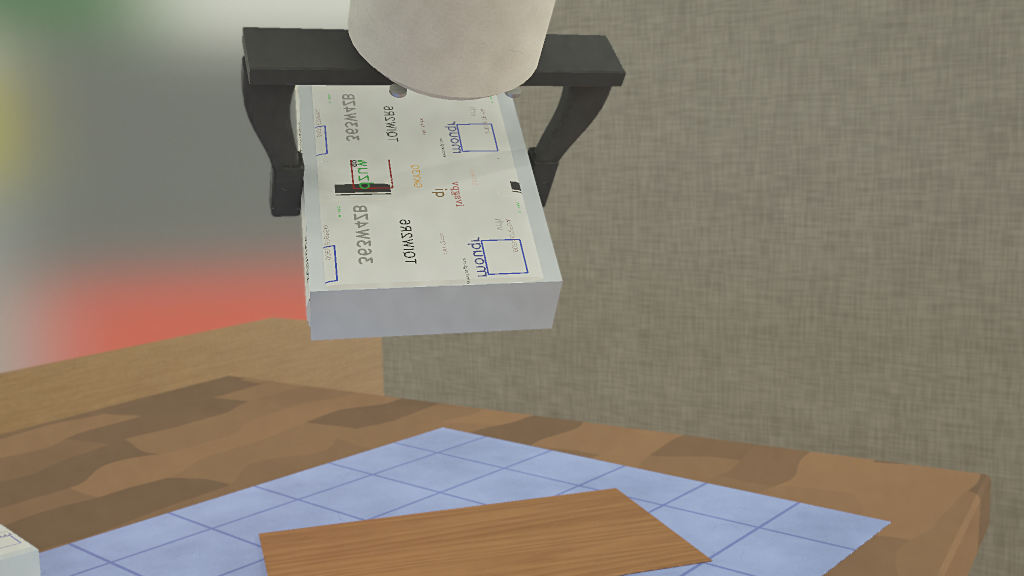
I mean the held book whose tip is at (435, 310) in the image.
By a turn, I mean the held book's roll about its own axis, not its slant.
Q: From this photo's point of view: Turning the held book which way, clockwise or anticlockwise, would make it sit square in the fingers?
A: clockwise

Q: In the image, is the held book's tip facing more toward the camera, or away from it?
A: toward

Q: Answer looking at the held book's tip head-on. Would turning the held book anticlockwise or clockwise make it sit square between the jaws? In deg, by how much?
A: 5° clockwise
